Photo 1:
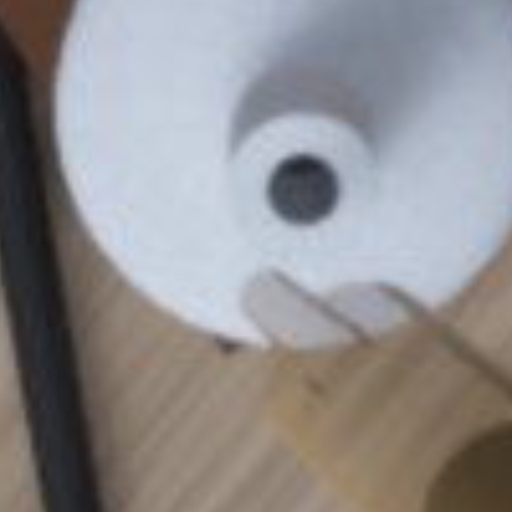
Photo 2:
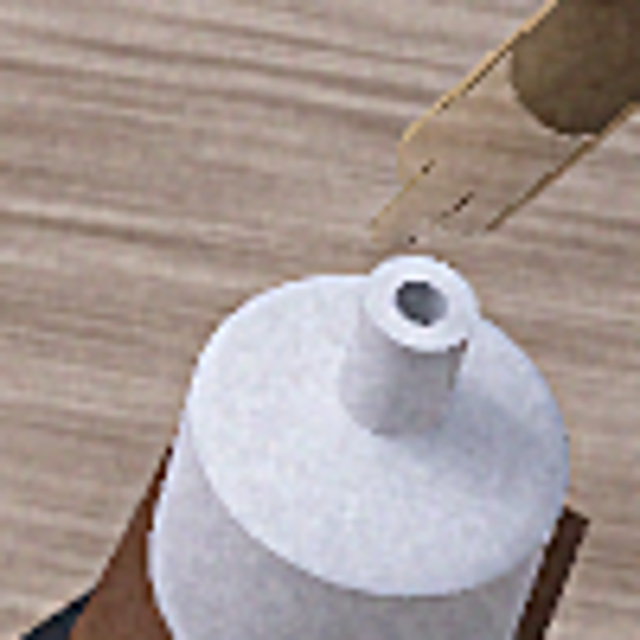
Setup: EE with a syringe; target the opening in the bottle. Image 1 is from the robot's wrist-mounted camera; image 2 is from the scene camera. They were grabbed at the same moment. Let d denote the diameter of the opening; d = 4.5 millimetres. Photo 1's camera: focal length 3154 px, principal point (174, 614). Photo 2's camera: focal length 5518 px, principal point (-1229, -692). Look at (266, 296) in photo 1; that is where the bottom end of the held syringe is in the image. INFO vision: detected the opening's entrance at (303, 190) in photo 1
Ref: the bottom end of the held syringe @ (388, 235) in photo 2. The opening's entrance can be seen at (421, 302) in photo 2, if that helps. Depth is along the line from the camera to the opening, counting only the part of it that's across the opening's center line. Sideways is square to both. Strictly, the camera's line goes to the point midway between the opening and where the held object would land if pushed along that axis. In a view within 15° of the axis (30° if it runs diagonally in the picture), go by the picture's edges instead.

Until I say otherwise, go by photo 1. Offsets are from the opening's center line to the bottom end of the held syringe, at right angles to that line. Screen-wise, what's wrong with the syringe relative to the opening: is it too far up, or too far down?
It's too far down on the screen.

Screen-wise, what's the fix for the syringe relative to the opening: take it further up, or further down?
Take it further up on the screen.

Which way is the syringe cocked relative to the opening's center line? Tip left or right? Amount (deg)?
17 degrees left

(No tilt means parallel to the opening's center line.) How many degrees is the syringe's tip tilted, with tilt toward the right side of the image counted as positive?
-17°

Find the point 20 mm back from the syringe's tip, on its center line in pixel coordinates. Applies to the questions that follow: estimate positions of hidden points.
(381, 397)

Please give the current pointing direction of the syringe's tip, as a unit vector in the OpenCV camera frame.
[-0.27, -0.35, 0.90]

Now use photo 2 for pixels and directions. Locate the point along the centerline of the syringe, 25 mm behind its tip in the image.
(500, 137)

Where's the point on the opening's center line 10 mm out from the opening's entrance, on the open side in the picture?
(442, 236)

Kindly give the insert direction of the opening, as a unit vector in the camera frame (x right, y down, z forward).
[0.04, 0.68, 0.73]

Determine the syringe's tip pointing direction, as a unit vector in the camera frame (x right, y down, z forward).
[-0.09, 0.46, 0.88]

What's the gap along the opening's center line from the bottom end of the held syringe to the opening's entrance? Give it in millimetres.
10 mm

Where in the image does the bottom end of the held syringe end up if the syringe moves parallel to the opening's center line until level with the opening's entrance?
(368, 299)

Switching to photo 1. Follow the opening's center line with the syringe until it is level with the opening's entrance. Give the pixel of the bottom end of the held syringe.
(266, 251)
